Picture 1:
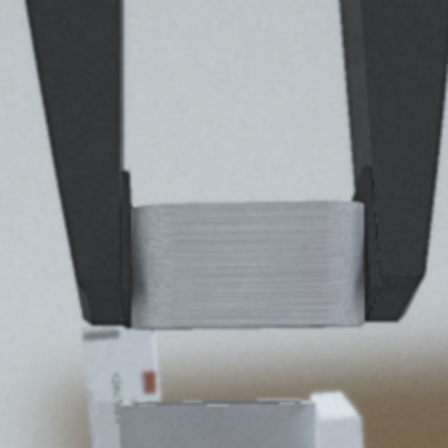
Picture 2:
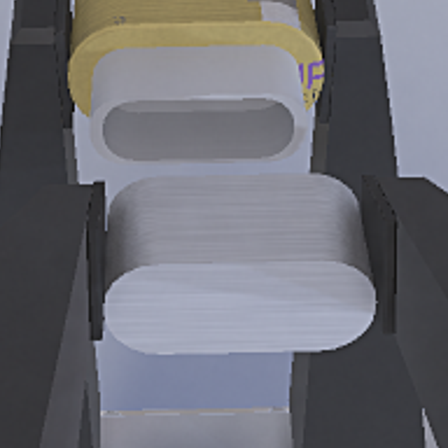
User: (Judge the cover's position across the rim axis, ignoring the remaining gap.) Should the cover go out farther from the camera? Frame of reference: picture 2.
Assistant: No
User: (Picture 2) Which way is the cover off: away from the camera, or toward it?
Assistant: away
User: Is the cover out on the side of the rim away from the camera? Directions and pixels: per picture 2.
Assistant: Yes
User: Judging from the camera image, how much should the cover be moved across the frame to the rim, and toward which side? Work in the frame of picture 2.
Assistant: 3.7 mm toward the left
